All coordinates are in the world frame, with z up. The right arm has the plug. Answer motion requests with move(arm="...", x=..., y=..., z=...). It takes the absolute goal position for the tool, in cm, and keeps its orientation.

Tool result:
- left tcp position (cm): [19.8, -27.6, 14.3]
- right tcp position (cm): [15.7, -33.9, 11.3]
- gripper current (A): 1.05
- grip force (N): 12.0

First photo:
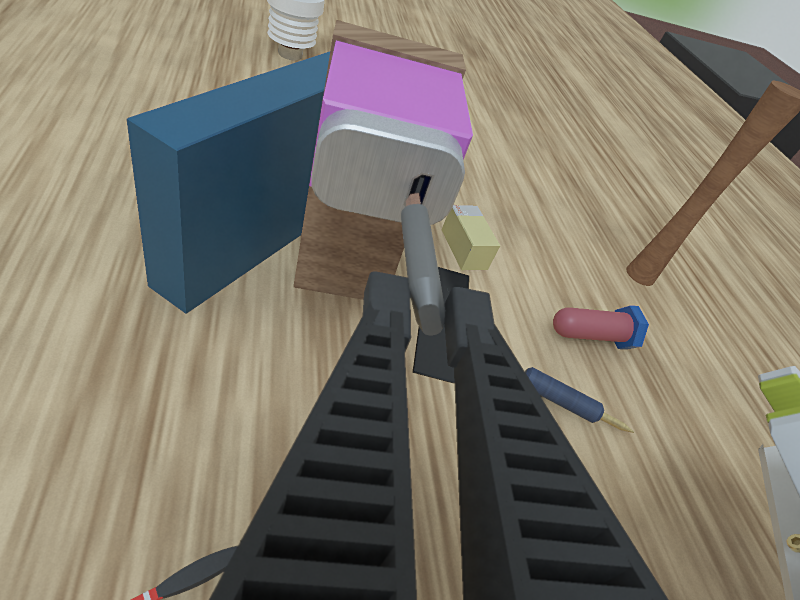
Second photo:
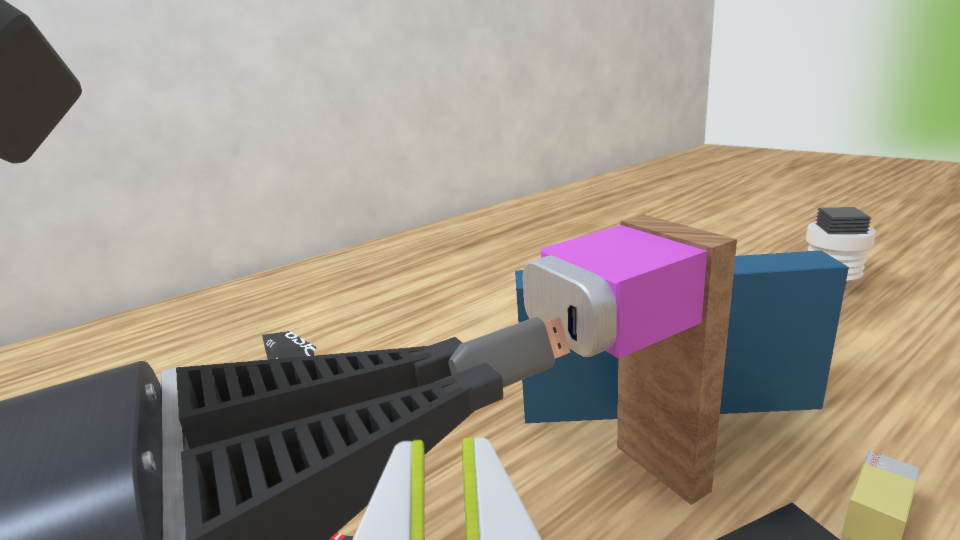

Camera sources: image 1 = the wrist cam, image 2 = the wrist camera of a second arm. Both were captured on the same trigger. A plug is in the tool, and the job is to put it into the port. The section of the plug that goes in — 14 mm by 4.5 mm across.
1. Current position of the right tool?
[15.7, -33.9, 11.3]
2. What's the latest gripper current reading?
1.05 A
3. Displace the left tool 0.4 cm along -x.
move(arm="left", x=19.4, y=-27.6, z=14.3)
